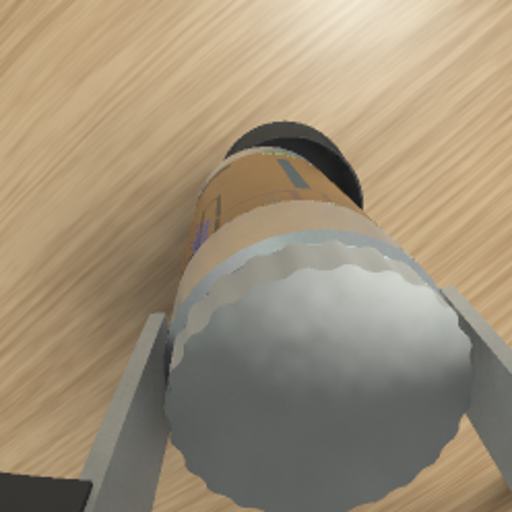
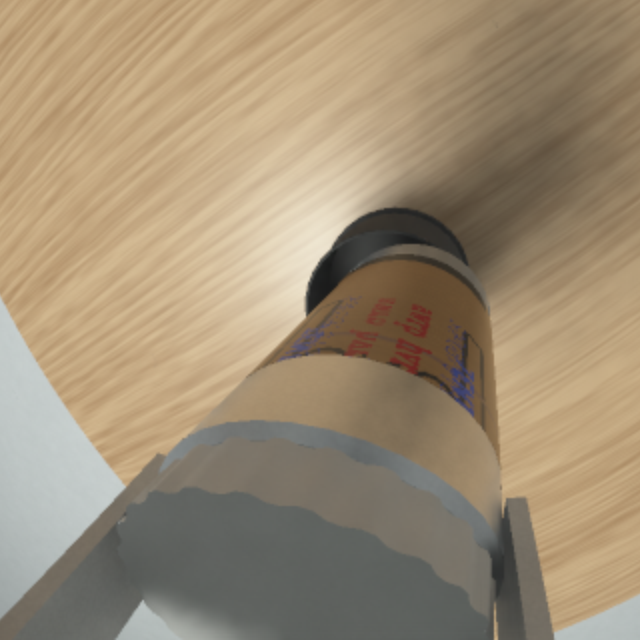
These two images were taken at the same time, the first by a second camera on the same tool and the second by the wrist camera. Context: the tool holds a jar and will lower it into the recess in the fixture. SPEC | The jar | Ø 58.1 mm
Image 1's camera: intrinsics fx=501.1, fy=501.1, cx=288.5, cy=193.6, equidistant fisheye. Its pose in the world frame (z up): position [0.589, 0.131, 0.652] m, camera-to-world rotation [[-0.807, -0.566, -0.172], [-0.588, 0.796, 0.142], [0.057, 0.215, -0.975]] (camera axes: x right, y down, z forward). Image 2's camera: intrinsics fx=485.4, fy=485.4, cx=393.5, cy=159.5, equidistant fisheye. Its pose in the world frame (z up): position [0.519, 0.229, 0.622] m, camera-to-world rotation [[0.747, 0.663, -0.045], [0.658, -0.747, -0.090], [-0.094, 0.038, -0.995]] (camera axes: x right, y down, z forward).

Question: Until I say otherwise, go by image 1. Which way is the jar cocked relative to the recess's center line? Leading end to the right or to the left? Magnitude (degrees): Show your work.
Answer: Leading end at (264, 214)
50 mm back along its center line: (276, 252)
If it were straight, that would be at (266, 253)
The difference has a component of 10.3 px to the right
At about 3.06 px/mm, that's 10.3 / 3.06 = 3.4 mm
Its rear end leans asin(3.4 / 50) = 4° that way, so its leading end points to the left
Final answer: 4° left
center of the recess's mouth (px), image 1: (289, 210)
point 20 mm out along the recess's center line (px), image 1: (292, 222)
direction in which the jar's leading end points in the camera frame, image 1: [-0.12, -0.21, 0.97]
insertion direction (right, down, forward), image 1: [-0.06, -0.22, 0.97]
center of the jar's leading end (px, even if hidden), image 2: (413, 316)
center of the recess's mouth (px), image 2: (386, 312)
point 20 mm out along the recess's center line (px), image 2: (380, 331)
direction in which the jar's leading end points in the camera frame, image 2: [0.16, -0.03, 0.99]
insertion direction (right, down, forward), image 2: [0.09, -0.04, 0.99]
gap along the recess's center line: 3.9 mm
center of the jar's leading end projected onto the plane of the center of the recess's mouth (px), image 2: (413, 313)
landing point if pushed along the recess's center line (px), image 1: (264, 212)
